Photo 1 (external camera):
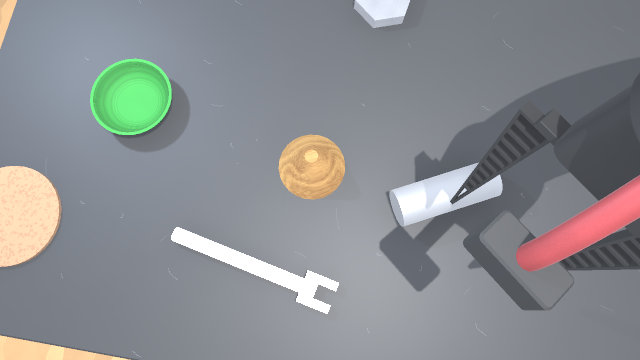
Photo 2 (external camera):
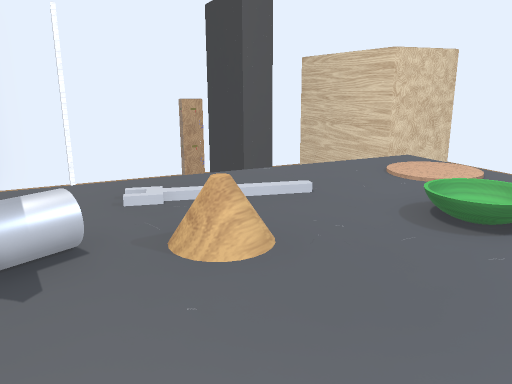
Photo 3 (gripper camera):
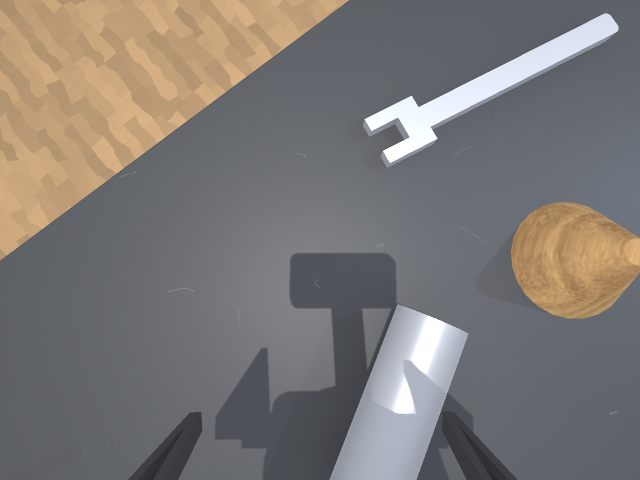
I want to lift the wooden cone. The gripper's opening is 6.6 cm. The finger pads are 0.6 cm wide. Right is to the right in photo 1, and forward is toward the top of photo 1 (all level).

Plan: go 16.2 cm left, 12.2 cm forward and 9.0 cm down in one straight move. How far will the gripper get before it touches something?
About 19.0 cm
